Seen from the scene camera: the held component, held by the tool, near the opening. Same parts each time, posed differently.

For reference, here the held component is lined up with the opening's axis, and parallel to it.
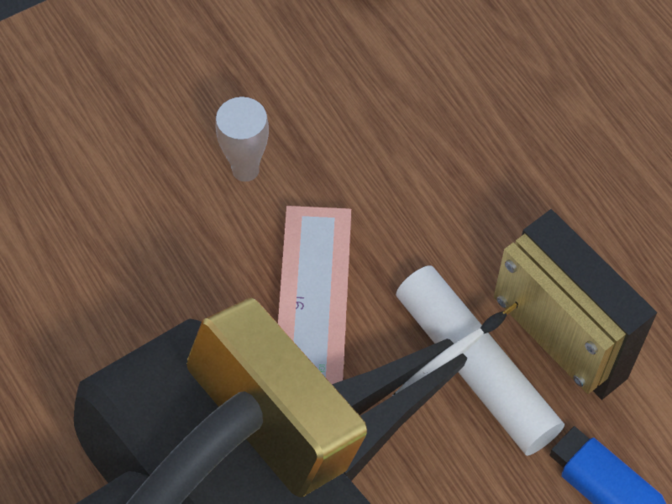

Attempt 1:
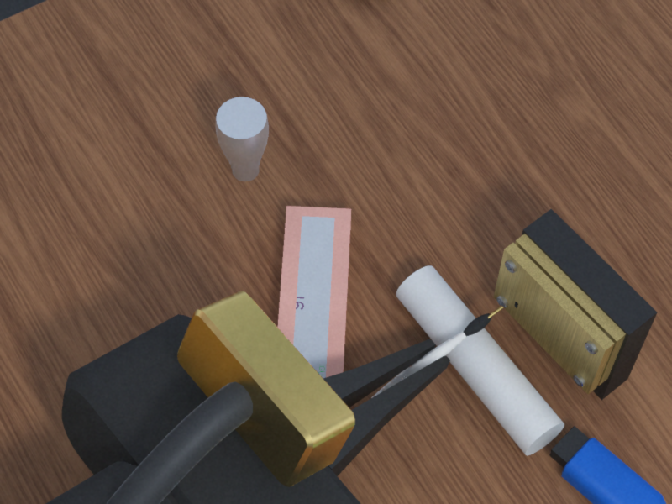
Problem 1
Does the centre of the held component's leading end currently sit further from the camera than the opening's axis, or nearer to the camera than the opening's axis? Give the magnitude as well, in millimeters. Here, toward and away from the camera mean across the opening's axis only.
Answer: 0 mm
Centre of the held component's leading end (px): (502, 306)
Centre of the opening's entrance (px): (516, 304)
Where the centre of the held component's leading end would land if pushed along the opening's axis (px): (511, 299)
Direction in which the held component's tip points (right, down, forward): [0.81, -0.59, -0.04]

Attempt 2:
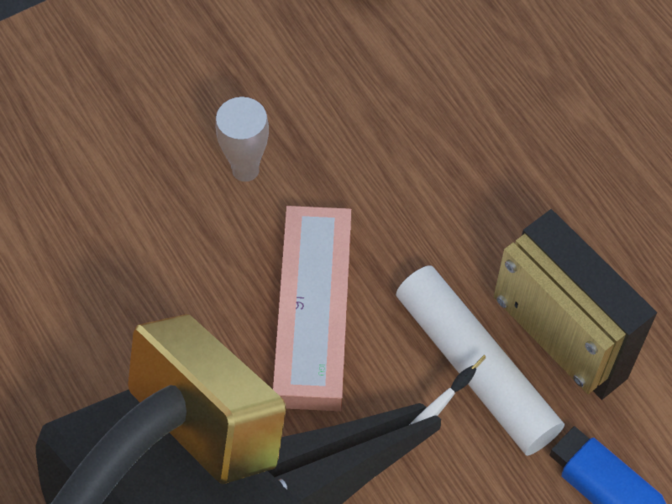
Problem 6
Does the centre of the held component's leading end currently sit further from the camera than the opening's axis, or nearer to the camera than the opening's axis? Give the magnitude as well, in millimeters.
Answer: Nearer, 4 mm
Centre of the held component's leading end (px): (485, 356)
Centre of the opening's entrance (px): (516, 304)
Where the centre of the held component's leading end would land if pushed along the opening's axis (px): (532, 319)
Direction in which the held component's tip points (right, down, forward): [0.70, -0.70, 0.15]

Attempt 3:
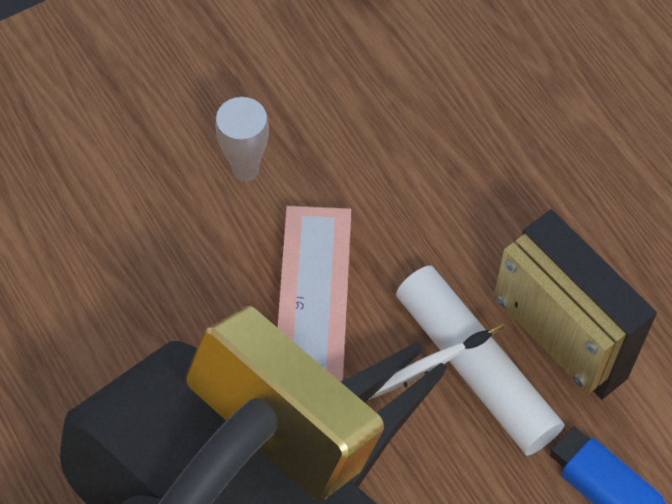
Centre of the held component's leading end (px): (503, 326)
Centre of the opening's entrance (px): (516, 304)
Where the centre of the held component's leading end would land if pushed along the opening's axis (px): (521, 312)
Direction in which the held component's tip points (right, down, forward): [0.88, -0.42, 0.24]

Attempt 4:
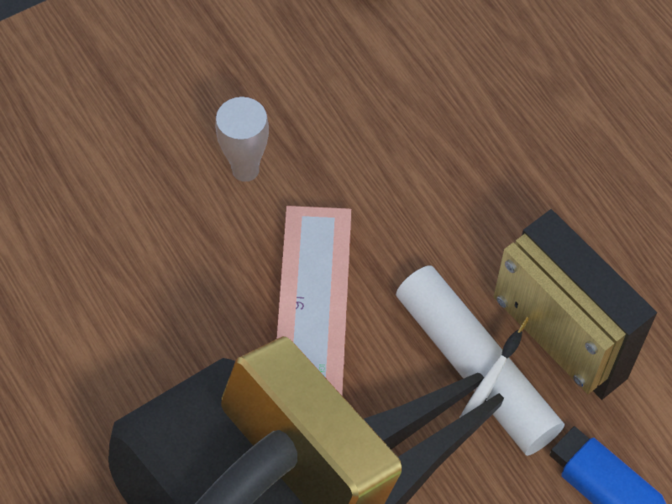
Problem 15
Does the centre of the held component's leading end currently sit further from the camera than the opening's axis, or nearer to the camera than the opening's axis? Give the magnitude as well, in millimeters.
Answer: Nearer, 2 mm
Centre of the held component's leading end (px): (527, 318)
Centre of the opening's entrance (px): (516, 304)
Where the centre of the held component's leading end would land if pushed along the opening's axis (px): (528, 317)
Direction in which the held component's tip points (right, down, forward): [0.53, -0.81, 0.24]

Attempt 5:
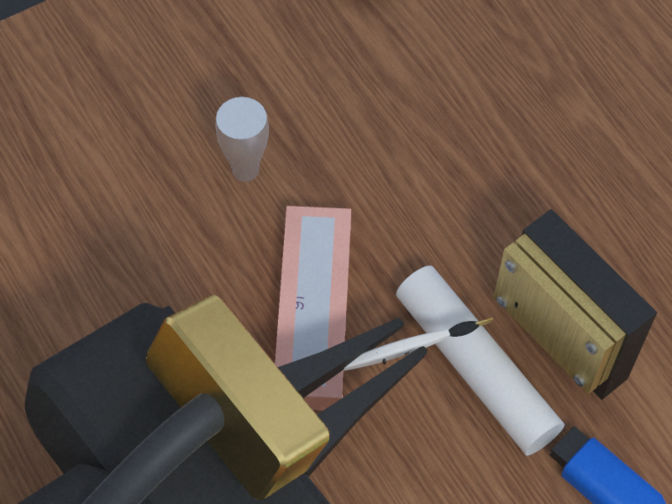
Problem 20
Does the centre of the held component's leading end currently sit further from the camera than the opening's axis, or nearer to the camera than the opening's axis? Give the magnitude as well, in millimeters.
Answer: Nearer, 3 mm
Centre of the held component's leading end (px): (492, 319)
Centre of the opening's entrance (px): (516, 304)
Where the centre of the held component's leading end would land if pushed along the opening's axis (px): (516, 300)
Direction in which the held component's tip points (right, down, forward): [0.94, -0.28, 0.21]

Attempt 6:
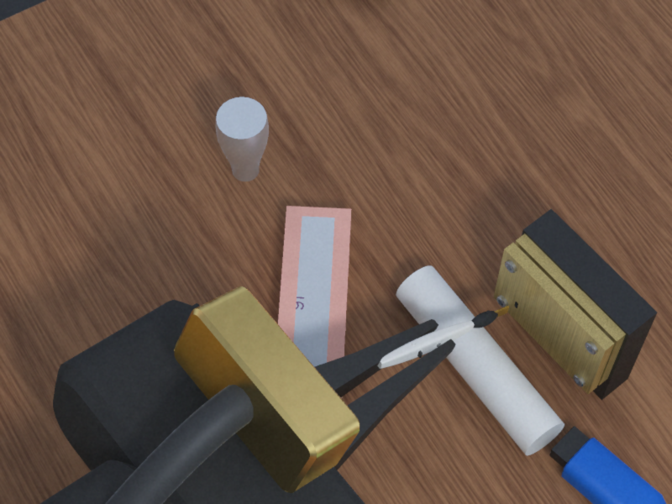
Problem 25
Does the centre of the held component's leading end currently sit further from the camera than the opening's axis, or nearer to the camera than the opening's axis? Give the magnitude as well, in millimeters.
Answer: Nearer, 3 mm
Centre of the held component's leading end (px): (507, 309)
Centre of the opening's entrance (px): (516, 304)
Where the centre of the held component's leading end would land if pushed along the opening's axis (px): (517, 301)
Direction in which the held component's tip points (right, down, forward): [0.81, -0.30, 0.51]

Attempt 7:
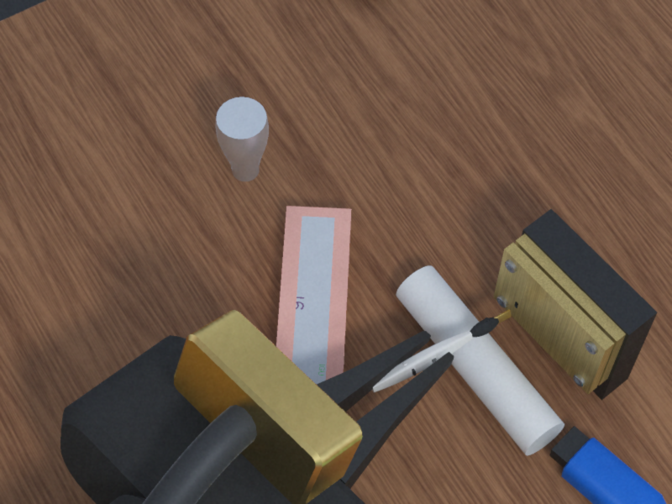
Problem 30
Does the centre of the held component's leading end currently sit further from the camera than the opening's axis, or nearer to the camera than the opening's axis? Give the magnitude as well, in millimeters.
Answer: Nearer, 3 mm
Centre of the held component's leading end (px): (510, 313)
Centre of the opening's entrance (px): (516, 304)
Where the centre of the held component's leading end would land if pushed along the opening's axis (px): (520, 305)
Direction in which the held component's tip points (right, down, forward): [0.86, -0.44, 0.25]
